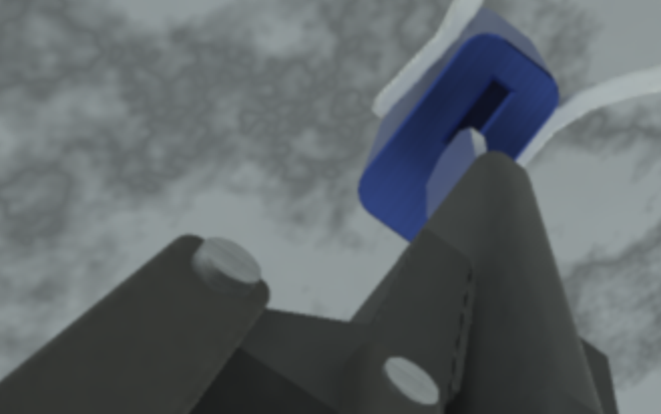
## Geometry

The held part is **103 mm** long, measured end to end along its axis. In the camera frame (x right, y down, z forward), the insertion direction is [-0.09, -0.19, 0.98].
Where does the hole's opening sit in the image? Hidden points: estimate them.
(478, 116)
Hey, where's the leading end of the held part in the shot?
(453, 146)
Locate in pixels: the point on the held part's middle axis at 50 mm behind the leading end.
(466, 264)
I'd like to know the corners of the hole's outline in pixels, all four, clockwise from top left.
(493, 79), (510, 92), (463, 153), (446, 140)
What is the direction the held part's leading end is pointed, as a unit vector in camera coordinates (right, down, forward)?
[-0.12, -0.28, 0.95]
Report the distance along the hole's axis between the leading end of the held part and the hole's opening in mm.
Hard to tell when looking along the axis: roughly 0 to 10 mm. A side view would settle it.
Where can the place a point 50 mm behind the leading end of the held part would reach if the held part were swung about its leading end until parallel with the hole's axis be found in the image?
(451, 227)
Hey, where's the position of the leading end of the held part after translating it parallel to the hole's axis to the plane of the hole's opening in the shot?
(453, 143)
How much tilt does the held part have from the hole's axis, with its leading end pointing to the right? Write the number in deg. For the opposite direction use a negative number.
-2.0
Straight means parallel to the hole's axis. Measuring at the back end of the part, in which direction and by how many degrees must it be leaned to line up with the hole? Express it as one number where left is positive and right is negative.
+2.0°
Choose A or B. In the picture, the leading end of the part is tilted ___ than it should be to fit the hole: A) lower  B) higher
B
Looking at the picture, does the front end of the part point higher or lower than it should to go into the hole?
higher
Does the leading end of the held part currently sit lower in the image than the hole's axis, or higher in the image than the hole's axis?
Lower
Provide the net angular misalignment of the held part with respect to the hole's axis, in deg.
5.6°
